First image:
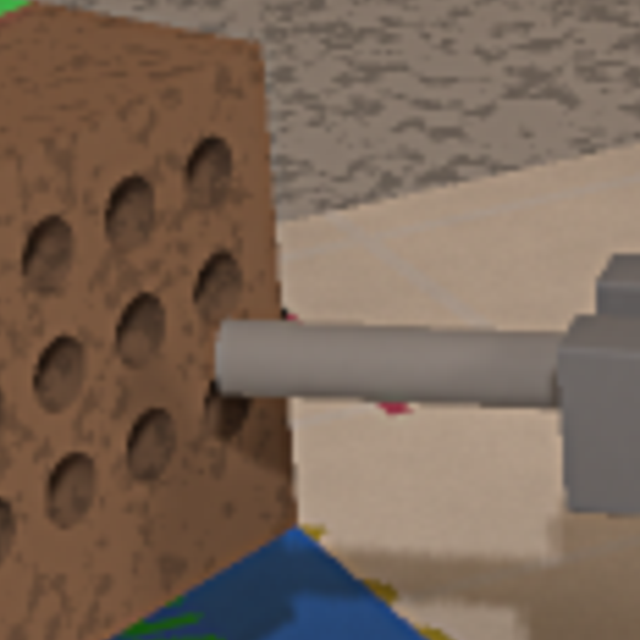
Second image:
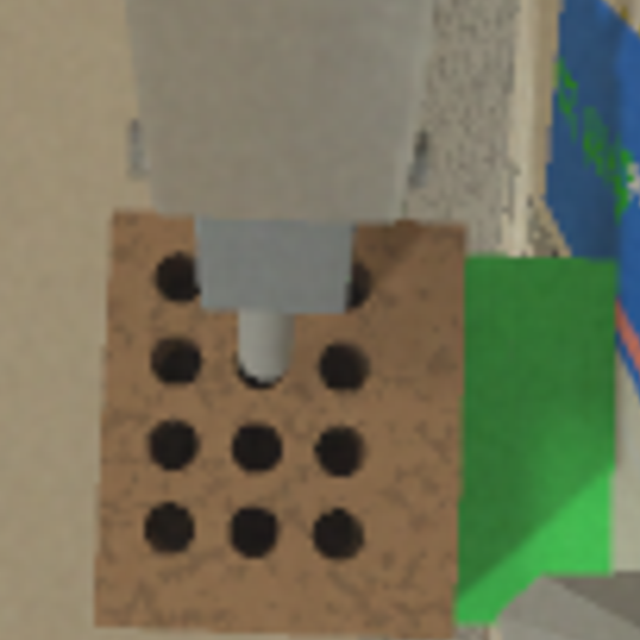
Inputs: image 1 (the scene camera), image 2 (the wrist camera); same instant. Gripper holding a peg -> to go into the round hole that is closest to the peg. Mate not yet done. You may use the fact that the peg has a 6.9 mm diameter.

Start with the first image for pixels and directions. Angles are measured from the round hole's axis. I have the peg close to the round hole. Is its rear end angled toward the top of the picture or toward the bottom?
Top
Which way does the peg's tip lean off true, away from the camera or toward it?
Toward
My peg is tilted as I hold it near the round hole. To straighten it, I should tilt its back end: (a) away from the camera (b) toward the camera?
b
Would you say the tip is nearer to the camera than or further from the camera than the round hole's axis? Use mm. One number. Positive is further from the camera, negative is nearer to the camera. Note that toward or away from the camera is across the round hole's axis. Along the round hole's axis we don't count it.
0.6
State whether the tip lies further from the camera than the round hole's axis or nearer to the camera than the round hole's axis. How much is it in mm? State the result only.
further, 0.6 mm
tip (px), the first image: [226, 356]
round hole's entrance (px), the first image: [140, 331]
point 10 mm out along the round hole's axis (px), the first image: [227, 351]
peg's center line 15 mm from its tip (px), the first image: [388, 363]
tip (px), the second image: [266, 355]
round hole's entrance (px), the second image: [260, 364]
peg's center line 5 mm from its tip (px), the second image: [266, 338]
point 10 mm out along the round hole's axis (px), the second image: [260, 358]
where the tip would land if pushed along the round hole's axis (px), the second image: [265, 361]
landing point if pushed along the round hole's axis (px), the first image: [143, 337]
